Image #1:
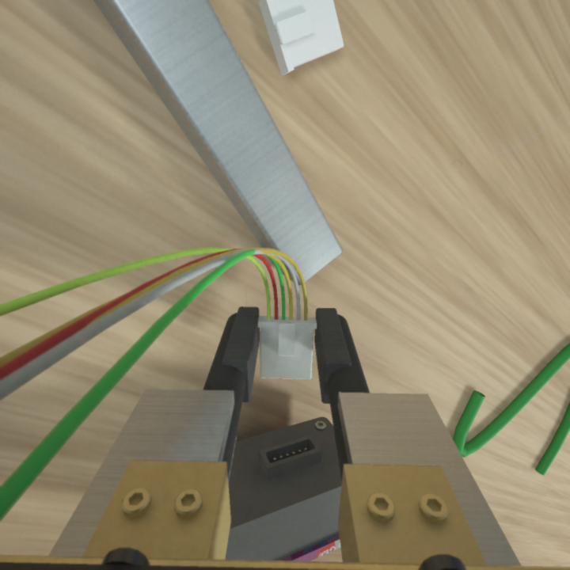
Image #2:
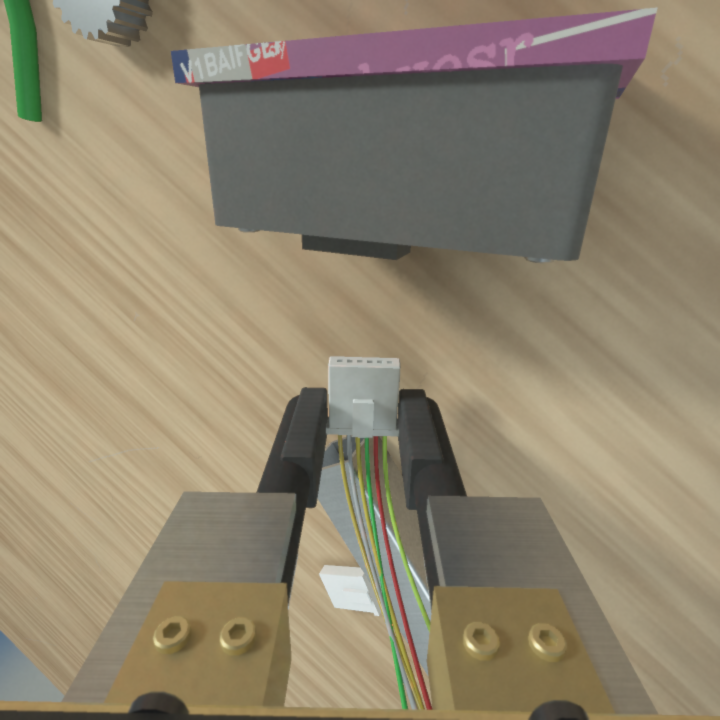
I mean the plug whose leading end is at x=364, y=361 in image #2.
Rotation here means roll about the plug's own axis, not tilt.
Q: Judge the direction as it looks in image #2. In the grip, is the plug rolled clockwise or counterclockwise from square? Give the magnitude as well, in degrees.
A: 0°
